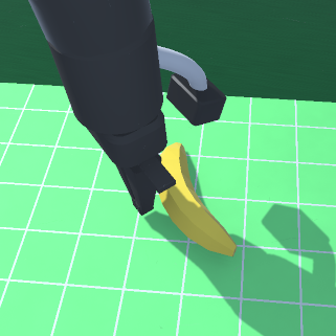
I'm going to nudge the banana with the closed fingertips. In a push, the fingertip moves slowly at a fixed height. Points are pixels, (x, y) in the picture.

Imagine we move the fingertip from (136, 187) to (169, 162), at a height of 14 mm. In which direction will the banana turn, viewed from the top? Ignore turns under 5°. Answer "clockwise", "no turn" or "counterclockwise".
clockwise
